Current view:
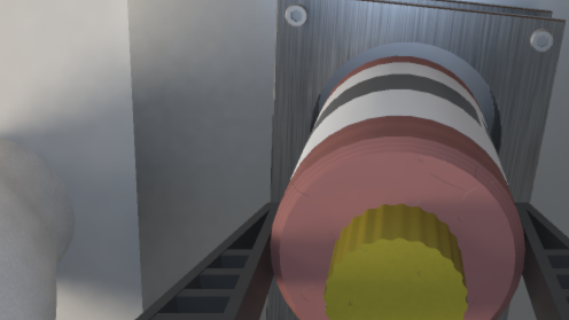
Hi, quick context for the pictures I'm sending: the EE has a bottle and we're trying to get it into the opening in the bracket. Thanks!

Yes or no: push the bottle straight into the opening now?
Yes. It's lined up and straight, so guide it straight in.
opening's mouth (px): [406, 137]
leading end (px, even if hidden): [401, 135]
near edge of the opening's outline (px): [405, 42]
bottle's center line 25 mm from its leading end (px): [400, 170]
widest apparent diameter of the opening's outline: 191 px
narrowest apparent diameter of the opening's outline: 180 px
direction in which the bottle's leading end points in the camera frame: [0.02, -0.35, 0.94]
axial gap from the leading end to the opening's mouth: 1.2 mm
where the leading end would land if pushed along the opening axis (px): [401, 134]
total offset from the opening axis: 1.5 mm
